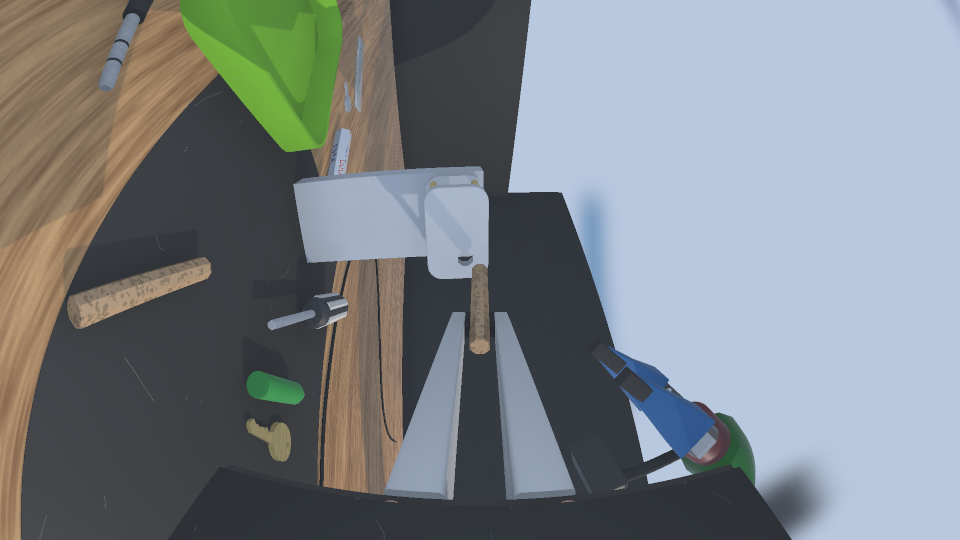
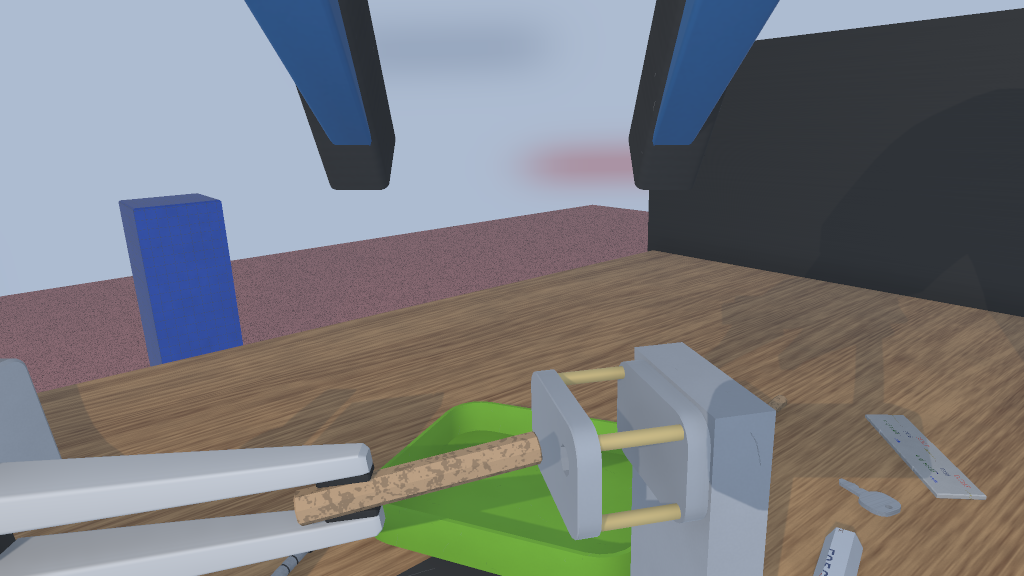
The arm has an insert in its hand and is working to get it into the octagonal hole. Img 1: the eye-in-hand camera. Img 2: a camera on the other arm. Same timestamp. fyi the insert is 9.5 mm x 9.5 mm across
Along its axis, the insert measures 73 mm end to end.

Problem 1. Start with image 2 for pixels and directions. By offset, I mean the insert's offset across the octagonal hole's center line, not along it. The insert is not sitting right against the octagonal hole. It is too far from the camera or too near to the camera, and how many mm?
Too near to the camera, by 7.6 mm.
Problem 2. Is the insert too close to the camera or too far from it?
Too close
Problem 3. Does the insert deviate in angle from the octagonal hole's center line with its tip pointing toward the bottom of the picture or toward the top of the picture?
up
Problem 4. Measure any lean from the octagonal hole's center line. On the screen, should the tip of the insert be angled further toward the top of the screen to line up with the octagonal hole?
No
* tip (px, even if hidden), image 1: (479, 270)
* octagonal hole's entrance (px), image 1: (465, 258)
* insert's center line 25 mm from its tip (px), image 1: (479, 291)
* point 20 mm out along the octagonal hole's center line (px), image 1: (467, 272)
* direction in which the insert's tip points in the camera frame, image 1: [0.00, -0.48, 0.88]
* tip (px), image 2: (538, 447)
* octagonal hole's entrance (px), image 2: (564, 460)
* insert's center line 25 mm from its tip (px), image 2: (459, 467)
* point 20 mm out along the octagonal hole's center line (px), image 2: (504, 468)
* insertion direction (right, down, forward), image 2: [0.98, -0.08, 0.18]
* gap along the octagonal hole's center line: 9.7 mm
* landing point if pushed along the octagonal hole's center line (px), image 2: (567, 443)
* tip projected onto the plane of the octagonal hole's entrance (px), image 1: (478, 263)
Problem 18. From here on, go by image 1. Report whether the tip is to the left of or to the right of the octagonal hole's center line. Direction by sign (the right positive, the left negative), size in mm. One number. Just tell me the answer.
+7.5
